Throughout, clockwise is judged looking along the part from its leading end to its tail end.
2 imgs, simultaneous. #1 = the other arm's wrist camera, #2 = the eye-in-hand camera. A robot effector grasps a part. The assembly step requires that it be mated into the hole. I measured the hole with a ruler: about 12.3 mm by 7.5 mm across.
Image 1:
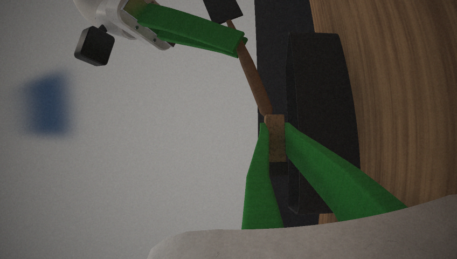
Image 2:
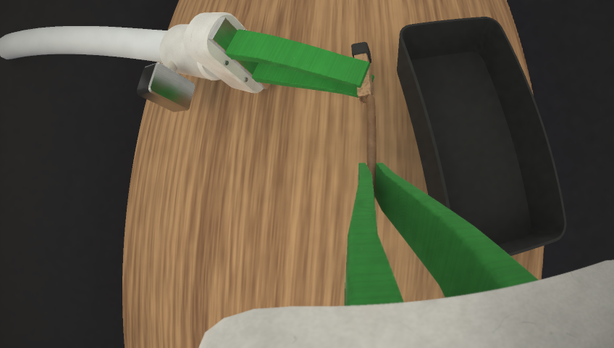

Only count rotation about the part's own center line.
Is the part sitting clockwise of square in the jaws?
Yes
